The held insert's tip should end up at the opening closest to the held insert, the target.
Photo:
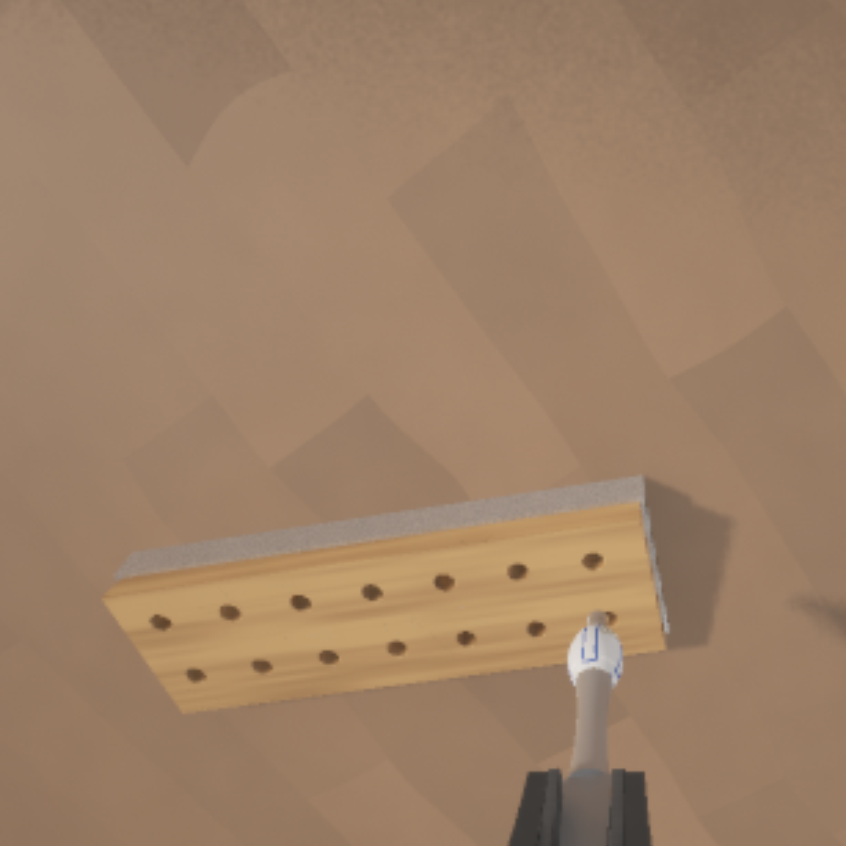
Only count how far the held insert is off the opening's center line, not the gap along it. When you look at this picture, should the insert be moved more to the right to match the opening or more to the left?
left
